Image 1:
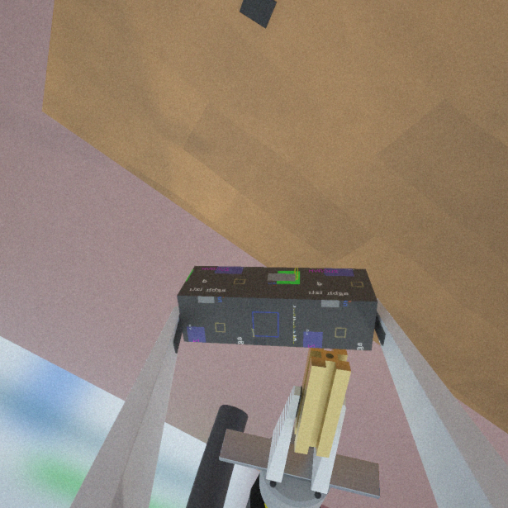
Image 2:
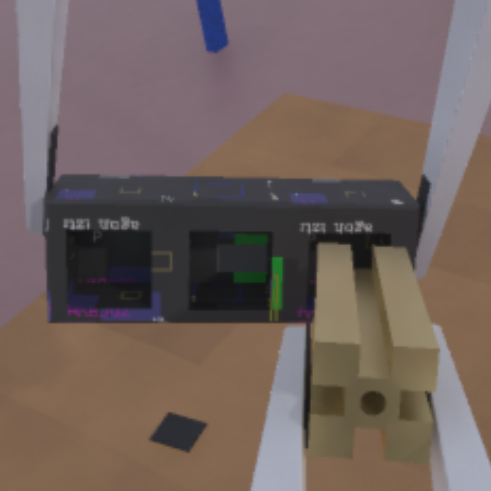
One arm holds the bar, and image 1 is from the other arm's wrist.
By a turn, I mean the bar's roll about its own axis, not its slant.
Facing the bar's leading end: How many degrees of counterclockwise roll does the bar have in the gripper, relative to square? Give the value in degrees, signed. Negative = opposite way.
5
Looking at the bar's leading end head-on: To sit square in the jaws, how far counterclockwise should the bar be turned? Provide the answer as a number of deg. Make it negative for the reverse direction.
-5
